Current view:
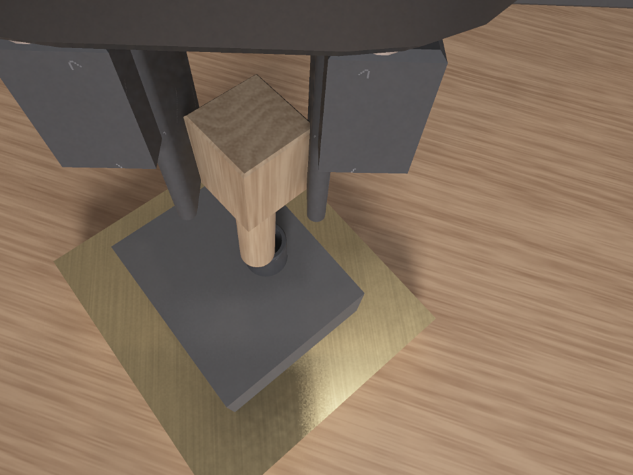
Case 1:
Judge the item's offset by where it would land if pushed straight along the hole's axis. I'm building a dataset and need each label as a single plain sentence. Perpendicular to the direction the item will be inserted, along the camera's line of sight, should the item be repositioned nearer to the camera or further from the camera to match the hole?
It should be repositioned further from the camera.

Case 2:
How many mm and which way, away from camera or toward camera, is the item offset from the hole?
6 mm toward the camera.

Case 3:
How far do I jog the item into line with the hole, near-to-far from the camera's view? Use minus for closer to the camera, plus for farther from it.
+6 mm

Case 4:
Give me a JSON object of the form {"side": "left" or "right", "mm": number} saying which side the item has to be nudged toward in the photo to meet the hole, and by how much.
{"side": "right", "mm": 2}

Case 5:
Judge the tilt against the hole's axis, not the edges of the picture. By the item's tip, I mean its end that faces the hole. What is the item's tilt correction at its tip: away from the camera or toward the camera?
The tip needs 2.0° away from the camera.

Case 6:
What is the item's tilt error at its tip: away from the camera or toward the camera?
The tip is off by 2.0° toward the camera.

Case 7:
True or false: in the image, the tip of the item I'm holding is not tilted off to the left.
False

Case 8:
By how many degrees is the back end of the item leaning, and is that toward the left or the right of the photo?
3.1°, toward the right.
